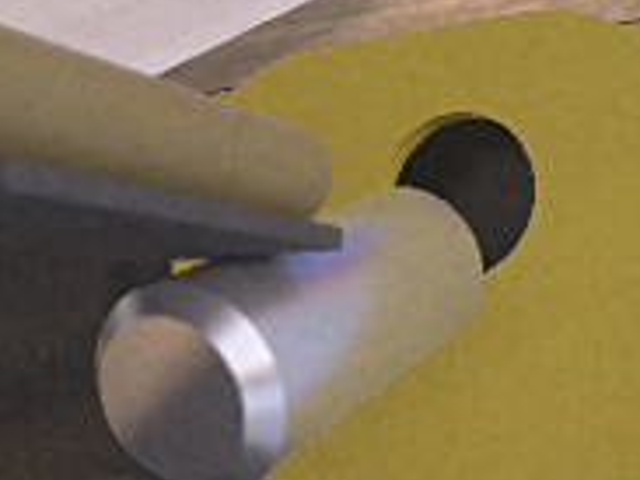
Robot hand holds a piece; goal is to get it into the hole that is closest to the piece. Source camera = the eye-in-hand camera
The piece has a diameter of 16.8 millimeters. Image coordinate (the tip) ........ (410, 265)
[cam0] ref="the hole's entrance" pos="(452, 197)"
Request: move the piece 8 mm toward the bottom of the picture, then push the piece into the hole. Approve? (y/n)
No. That move goes the wrong way. Tilt the piece's back end 17° toward the top of the picture and 5° further from the camera, pivoting on its tip. Shift the piece 8 mm toward the top of the picture. Then guide it straight in.
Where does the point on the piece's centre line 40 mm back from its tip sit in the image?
(190, 390)
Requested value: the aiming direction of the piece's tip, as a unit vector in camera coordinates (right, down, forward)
[0.54, -0.30, 0.79]
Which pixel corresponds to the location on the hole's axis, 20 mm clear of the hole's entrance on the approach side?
(363, 169)
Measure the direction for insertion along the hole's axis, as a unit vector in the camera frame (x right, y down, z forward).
[0.57, 0.00, 0.82]
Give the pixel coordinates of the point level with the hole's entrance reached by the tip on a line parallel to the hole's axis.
(433, 269)
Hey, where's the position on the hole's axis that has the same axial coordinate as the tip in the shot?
(430, 190)
